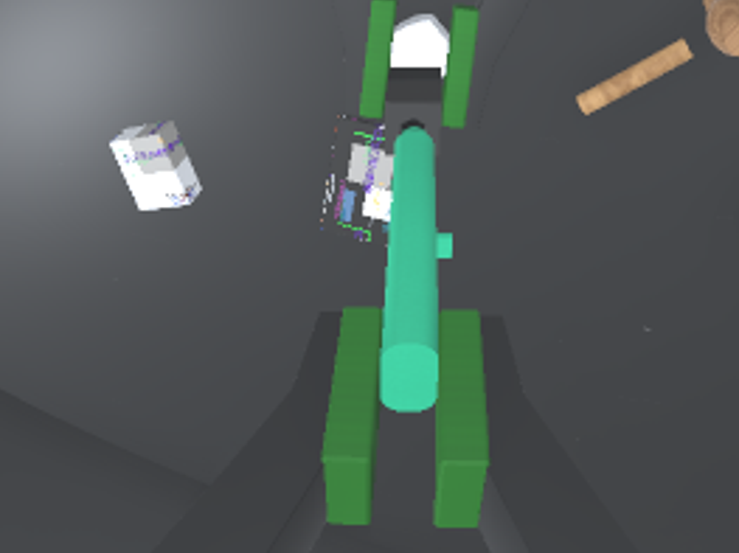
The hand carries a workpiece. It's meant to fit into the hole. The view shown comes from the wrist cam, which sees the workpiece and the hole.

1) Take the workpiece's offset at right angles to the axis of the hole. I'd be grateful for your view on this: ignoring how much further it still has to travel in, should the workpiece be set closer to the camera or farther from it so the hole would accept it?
farther
